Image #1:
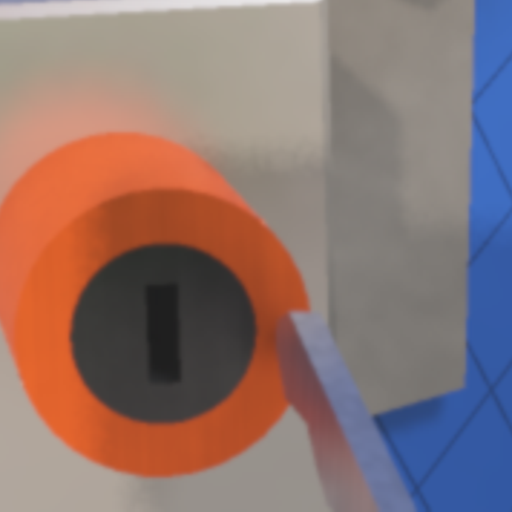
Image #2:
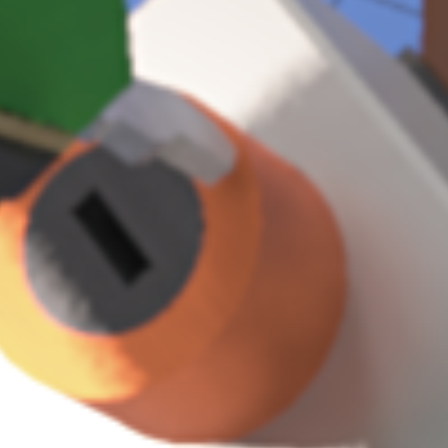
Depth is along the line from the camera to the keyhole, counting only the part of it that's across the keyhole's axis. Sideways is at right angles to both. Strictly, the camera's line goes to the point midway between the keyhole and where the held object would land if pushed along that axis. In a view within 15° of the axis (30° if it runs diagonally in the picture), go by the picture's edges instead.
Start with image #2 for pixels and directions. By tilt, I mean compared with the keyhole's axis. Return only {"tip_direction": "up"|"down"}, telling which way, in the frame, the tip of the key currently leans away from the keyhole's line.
{"tip_direction": "up"}

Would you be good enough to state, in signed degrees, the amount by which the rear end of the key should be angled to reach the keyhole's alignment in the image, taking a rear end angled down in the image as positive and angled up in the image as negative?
-7.2°

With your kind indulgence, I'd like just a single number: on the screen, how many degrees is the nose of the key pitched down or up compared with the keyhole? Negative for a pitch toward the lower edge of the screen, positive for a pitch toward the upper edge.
+7.2°

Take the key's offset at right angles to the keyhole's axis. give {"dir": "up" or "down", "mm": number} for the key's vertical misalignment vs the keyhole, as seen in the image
{"dir": "up", "mm": 8.1}

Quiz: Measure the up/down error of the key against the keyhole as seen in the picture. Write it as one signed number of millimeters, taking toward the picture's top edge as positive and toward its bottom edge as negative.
+8.1 mm

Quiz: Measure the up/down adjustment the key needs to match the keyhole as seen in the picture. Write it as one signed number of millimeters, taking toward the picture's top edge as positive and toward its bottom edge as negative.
-8.1 mm

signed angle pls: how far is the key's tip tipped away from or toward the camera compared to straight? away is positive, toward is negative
+5.7°

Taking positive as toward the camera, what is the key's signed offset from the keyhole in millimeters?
+2.8 mm

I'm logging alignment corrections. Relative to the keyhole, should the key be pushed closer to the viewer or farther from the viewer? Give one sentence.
It should be pushed farther from the viewer.
